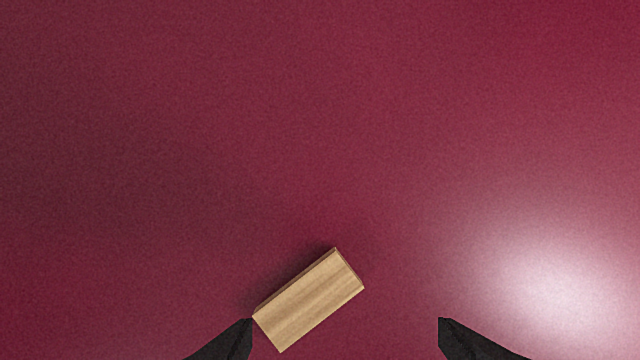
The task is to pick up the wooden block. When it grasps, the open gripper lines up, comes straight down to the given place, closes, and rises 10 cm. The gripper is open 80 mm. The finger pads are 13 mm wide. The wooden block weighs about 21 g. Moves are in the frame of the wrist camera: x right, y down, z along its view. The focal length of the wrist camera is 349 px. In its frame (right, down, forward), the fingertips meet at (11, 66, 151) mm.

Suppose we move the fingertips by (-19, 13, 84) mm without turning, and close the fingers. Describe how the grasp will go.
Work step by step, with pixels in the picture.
Open fingertips: (248, 297) and (367, 296)
Their height above the table: 13 mm
Way in: clear.
The fingers overlap it by 3 mm from their tips.
Width at the pads: 63 mm
Once gripped, the pads press on it about 15° from head-on.
Weight: about 21 g
Center of mass: (308, 298), 4 mm horizontally from the middle of where it's gripped
The pads can hold that.
Answer: It's held firmly, and lifts cleanly.

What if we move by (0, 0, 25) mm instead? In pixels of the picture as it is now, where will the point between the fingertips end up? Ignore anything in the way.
(341, 310)

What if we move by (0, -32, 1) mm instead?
(345, 256)

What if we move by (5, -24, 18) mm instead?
(353, 266)

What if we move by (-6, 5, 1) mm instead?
(331, 341)

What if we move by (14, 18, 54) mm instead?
(362, 323)
